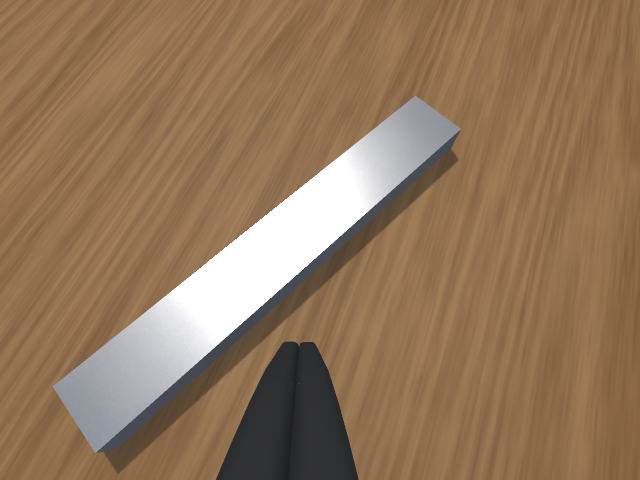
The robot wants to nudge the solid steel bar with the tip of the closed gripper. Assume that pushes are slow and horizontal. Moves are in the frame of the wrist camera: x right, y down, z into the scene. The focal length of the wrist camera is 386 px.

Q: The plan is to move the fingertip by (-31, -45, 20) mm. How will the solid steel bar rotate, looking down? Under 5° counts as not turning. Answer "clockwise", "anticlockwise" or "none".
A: clockwise

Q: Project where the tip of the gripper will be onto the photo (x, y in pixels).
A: (213, 215)
